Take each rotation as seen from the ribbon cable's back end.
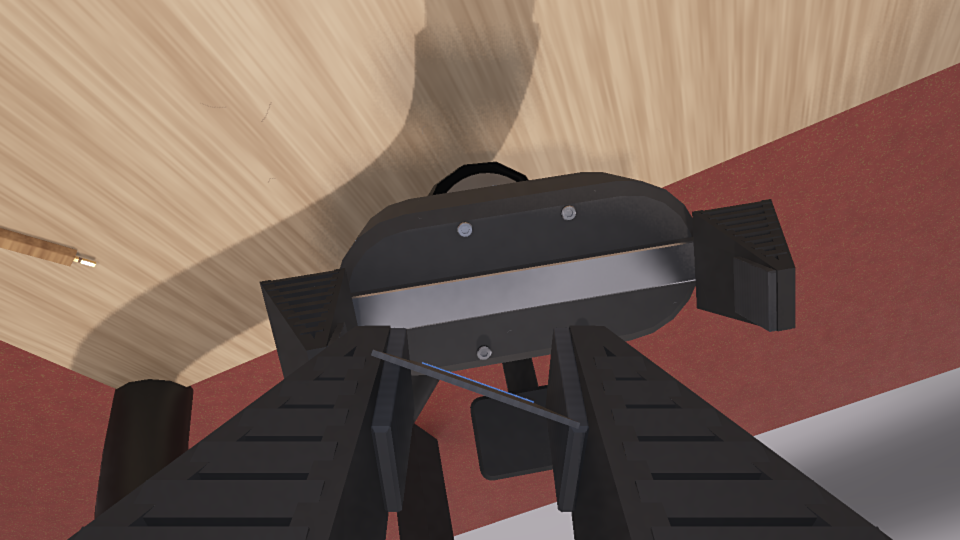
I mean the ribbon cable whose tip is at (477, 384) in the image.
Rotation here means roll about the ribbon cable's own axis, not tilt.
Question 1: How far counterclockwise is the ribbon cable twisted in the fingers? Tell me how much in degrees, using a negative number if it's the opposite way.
-19
